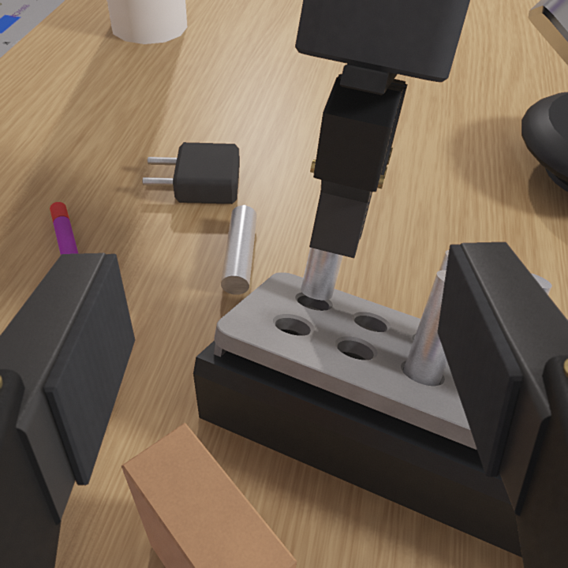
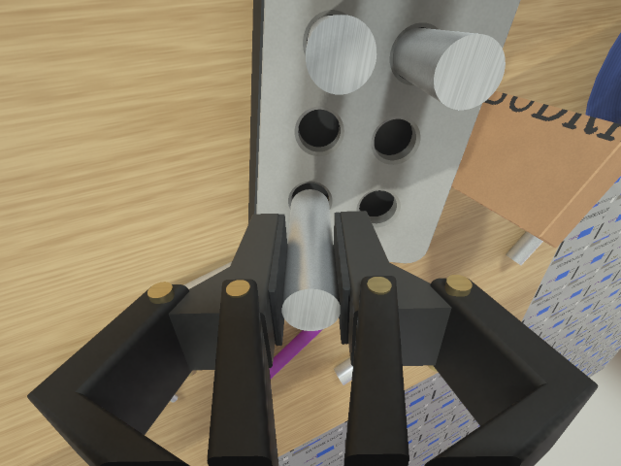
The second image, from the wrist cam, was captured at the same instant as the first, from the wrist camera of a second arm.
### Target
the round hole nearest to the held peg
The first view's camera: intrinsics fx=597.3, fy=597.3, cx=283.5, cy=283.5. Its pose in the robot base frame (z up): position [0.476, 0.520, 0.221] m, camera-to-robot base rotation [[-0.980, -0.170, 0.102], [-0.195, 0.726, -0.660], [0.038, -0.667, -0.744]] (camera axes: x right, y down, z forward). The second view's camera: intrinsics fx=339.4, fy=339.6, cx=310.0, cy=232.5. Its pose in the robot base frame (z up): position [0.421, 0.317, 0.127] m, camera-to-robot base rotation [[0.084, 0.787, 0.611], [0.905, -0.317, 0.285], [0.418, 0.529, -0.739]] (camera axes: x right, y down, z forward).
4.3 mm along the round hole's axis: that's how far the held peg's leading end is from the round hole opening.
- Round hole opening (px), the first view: (314, 301)
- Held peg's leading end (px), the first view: (316, 292)
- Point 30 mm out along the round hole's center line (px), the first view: (330, 235)
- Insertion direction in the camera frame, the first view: [-0.21, 0.89, 0.41]
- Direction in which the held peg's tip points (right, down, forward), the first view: [-0.19, 0.89, 0.42]
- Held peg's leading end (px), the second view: (310, 206)
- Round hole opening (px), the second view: (310, 201)
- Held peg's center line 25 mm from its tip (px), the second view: (310, 247)
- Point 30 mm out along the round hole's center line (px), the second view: (310, 248)
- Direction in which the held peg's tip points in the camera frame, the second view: [-0.01, -0.55, 0.84]
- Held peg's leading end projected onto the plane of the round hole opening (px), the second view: (310, 201)
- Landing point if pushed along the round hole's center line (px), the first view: (314, 301)

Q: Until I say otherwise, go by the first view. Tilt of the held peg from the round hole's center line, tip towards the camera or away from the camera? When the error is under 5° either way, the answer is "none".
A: none
